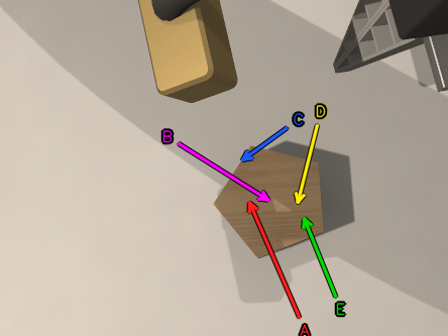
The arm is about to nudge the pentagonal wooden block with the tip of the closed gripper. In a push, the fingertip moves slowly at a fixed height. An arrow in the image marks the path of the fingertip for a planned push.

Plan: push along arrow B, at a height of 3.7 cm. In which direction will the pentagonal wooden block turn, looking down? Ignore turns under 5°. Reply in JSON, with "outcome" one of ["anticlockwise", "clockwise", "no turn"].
{"outcome": "no turn"}
